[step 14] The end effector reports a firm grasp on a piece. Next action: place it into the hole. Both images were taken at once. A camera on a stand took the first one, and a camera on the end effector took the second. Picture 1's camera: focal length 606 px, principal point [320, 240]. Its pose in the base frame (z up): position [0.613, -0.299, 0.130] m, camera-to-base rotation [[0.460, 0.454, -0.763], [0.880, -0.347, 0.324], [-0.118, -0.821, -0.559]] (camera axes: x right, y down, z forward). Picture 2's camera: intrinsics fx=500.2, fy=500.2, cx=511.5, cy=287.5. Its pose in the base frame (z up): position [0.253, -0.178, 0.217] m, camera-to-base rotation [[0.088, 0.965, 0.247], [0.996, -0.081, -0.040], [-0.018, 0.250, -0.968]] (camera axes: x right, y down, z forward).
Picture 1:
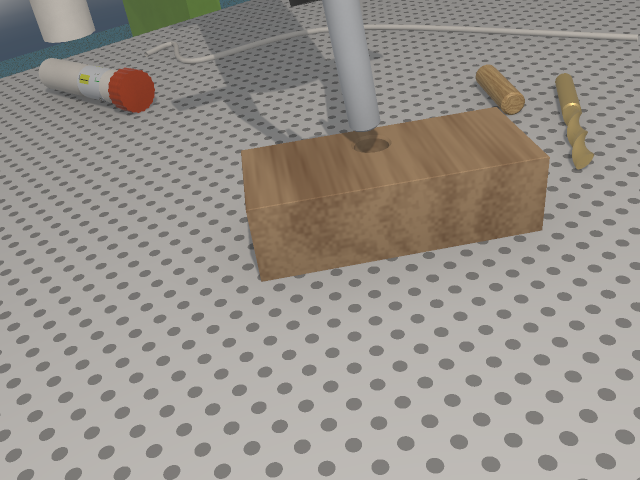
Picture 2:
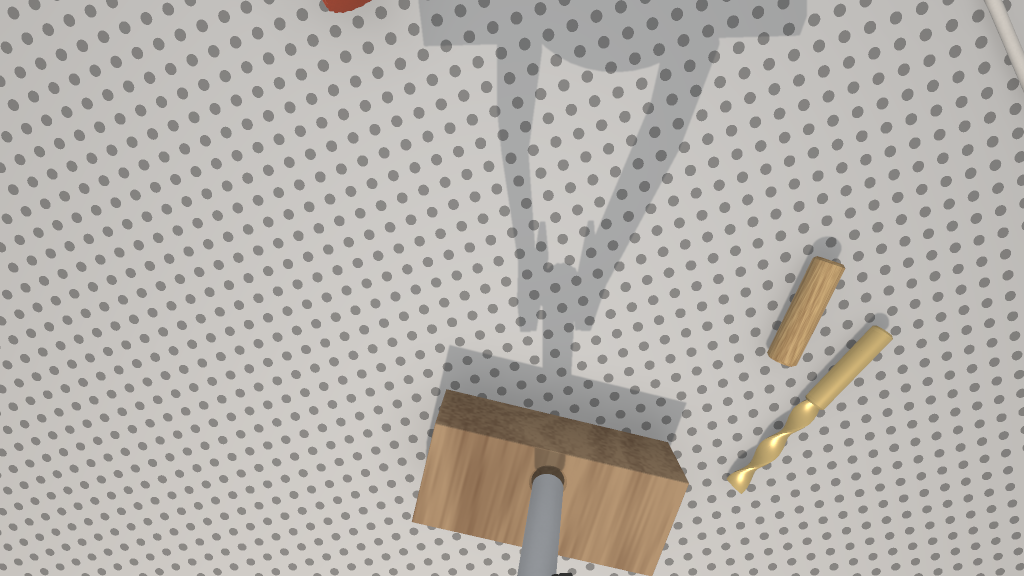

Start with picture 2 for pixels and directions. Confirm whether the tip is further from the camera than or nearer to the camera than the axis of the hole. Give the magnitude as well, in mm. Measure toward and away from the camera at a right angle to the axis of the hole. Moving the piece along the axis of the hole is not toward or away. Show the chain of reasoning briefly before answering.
Picture 2: tip at [548, 485], hole at [548, 482]
Picture 1: tip at [365, 124], hole at [371, 143]
Let g be the gap along the axis, d the offset away from picture 2's camera, and s the offset to the right in picture 2
s ≈ -0.1 mm
In picture 2 it looks 1.4 mm out along the axis: 0.58 g + 0.81 d = 1.4
In picture 1 it looks 8.5 mm out along the axis: 0.9 g - 0.37 d + 0.21 s = 8.5
Solving: g = 7.9 mm, d = -3.9 mm
Final answer: Nearer, 3.9 mm
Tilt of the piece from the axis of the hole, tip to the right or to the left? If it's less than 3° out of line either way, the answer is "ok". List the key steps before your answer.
Tip at [548, 485]
30 mm back along its center line: [541, 537]
If it were straight, that would be at [552, 533]
The difference has a component of 10.7 px to the left
At about 2.55 px/mm, that's 10.7 / 2.55 = 4.2 mm
Its tail end leans asin(4.2 / 30) = 8° that way, so its tip points to the right
Final answer: Right
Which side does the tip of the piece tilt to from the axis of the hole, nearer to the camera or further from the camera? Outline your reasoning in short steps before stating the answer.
If it were straight, the piece would be seen about 36° from end-on
It's seen about 40° from end-on
Its tail end leans 40 - 36 = 4° further from the camera, so its tip points nearer to the camera
Final answer: Nearer
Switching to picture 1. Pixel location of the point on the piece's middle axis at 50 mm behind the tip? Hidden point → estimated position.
[343, 12]
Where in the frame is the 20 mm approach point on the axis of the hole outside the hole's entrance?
[367, 100]
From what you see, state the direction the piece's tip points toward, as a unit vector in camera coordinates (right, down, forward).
[0.22, 0.74, 0.64]
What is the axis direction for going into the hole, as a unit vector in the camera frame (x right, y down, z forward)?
[0.12, 0.82, 0.56]
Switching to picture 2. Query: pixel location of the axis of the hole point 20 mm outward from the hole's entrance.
[550, 511]
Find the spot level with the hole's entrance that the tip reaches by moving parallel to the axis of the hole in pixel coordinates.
[547, 474]
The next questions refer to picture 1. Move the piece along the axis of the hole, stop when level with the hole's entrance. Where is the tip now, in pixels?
[366, 140]
